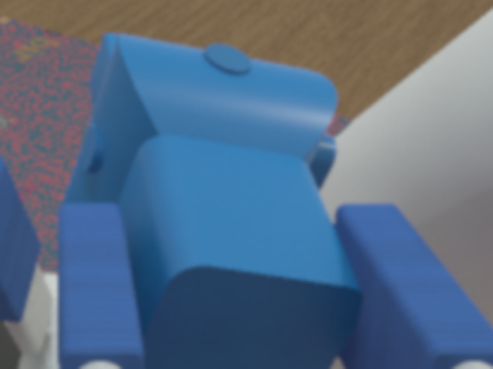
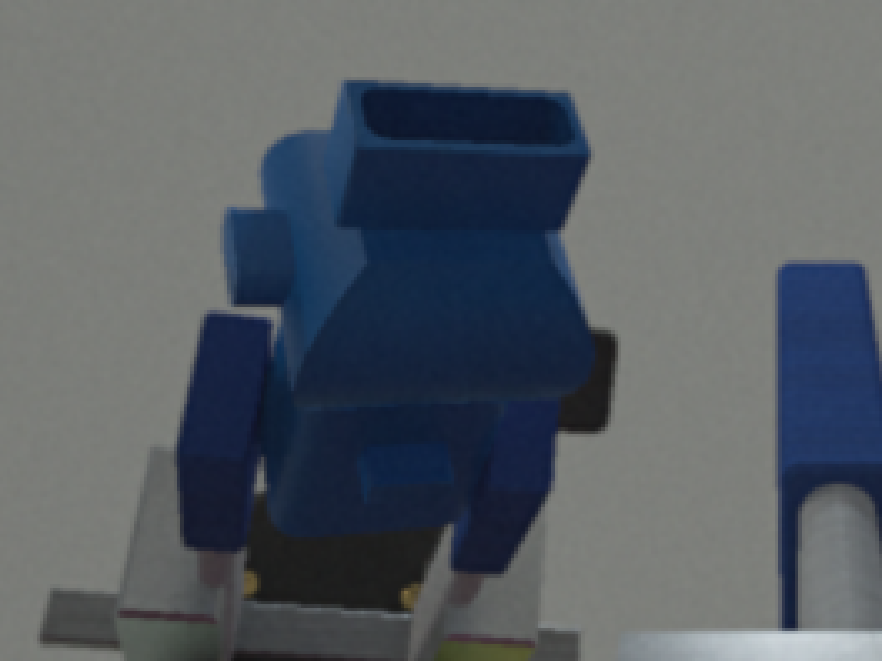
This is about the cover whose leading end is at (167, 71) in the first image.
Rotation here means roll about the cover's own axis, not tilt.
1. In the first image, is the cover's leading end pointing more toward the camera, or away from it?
away
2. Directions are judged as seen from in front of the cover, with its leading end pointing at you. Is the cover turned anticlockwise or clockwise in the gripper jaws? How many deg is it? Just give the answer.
15° anticlockwise
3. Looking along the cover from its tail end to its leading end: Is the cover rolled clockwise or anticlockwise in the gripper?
clockwise
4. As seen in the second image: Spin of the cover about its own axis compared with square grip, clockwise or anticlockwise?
anticlockwise
